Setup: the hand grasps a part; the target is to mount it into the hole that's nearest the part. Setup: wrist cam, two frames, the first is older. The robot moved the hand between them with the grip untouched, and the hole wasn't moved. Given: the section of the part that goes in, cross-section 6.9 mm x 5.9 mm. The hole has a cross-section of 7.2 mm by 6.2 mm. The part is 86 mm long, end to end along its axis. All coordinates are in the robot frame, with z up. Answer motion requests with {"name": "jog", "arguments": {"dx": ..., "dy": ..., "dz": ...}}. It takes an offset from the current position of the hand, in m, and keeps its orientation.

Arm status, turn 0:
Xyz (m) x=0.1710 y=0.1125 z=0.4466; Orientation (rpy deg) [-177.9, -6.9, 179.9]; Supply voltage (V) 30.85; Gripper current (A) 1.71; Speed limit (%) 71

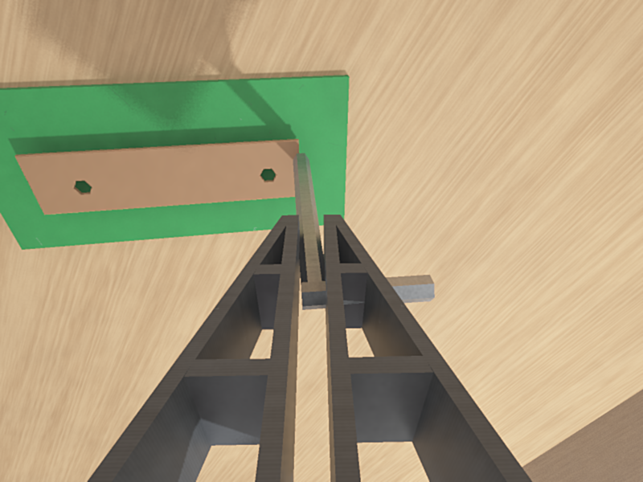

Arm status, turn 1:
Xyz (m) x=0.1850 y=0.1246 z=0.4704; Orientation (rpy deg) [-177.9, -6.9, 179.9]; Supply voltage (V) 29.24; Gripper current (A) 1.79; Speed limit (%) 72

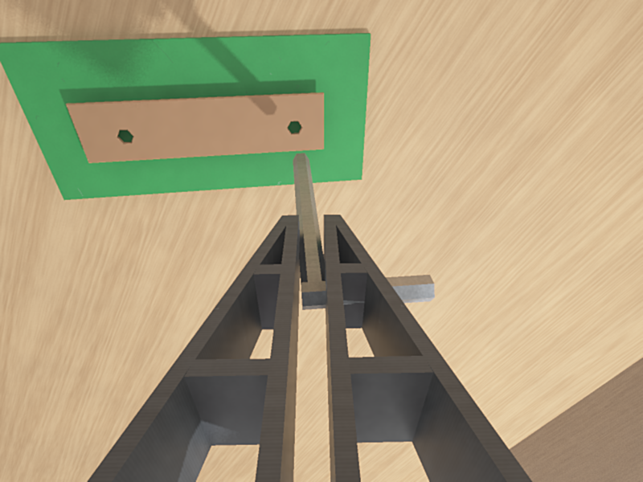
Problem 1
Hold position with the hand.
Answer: {"name": "jog", "arguments": {"dx": 0.0000, "dy": 0.0000, "dz": 0.0000}}

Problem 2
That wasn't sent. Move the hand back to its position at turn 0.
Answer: {"name": "jog", "arguments": {"dx": -0.0140, "dy": -0.0121, "dz": -0.0238}}
